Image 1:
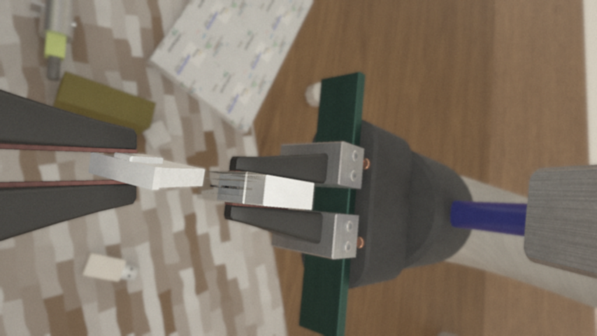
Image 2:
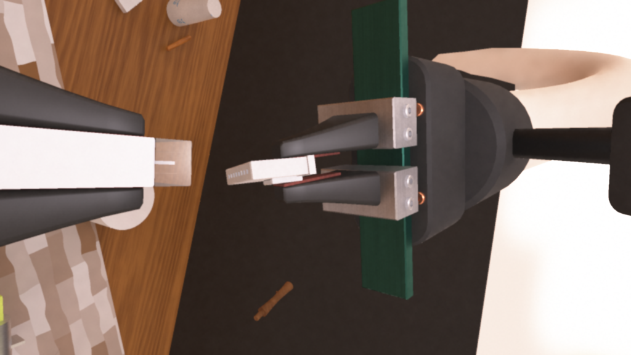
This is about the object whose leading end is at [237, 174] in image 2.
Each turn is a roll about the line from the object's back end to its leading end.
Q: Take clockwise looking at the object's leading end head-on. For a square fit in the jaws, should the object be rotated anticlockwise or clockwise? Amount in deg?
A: clockwise, 10 degrees
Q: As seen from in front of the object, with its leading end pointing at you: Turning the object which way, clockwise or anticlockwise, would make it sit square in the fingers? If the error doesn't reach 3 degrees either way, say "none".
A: clockwise
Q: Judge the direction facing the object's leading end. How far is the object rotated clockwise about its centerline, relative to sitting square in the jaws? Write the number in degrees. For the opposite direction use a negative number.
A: -10
